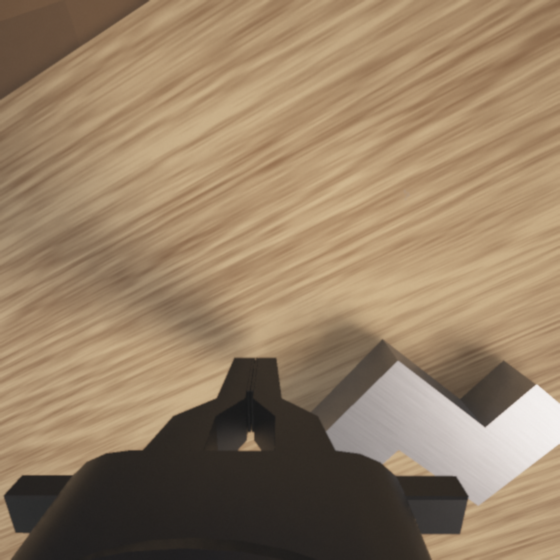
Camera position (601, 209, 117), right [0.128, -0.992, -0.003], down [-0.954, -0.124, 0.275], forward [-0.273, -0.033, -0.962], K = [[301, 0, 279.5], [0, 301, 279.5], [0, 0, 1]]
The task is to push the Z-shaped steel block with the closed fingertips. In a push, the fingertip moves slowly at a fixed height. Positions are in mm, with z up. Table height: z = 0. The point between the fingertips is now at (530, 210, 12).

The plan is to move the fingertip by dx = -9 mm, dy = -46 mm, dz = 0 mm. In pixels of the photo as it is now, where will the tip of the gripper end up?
(364, 408)

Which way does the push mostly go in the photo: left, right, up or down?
right

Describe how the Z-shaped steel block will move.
It slides along with almost no turn.
